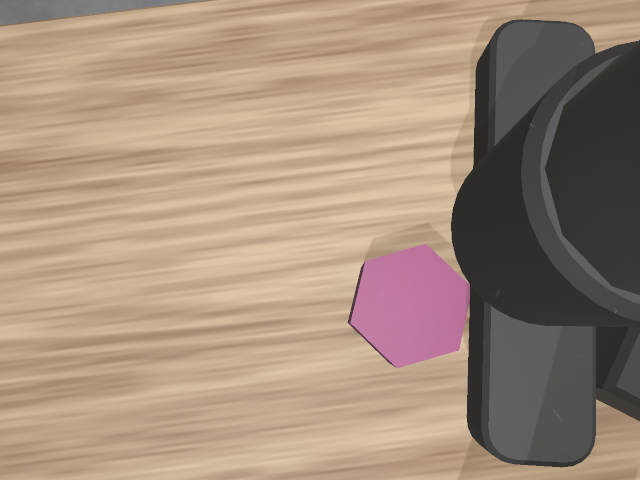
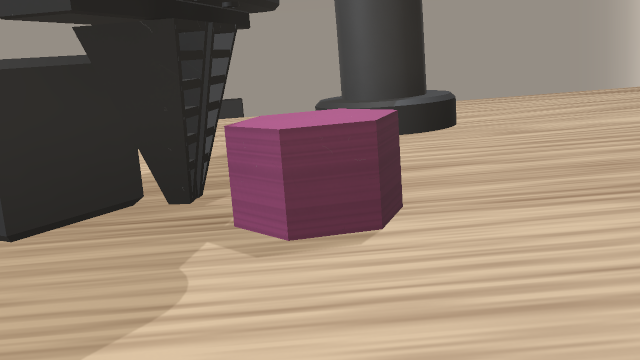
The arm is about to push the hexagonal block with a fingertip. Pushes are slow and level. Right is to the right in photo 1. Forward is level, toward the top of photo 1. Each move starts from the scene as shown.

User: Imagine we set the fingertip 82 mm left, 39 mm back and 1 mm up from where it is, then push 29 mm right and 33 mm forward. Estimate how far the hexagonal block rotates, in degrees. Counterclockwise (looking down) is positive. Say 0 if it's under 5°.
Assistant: -26

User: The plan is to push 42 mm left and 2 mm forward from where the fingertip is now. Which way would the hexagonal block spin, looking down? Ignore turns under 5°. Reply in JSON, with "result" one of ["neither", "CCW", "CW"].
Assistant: {"result": "CCW"}

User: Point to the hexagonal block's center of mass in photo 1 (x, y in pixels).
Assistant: (406, 306)

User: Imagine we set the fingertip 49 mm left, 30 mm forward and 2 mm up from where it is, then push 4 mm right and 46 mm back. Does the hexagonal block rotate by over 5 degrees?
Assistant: Yes

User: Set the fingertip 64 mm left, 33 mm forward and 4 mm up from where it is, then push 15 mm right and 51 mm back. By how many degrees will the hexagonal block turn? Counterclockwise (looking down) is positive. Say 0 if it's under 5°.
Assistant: 31

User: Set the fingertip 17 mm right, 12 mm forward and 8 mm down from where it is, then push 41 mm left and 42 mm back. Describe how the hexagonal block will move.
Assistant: It slides, and turns clockwise by about 40° (seen from above).

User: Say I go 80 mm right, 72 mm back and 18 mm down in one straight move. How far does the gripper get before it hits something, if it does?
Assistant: About 36 mm

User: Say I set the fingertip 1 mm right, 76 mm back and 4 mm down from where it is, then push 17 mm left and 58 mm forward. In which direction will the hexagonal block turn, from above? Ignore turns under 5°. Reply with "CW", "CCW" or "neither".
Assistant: CCW

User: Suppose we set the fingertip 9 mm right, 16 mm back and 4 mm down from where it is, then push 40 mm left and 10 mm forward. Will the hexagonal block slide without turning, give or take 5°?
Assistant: No.

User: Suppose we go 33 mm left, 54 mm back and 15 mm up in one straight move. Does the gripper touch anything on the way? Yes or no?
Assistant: Yes

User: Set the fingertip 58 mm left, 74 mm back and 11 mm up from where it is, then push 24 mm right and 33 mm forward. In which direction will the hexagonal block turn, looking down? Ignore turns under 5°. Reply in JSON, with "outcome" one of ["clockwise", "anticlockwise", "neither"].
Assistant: {"outcome": "anticlockwise"}
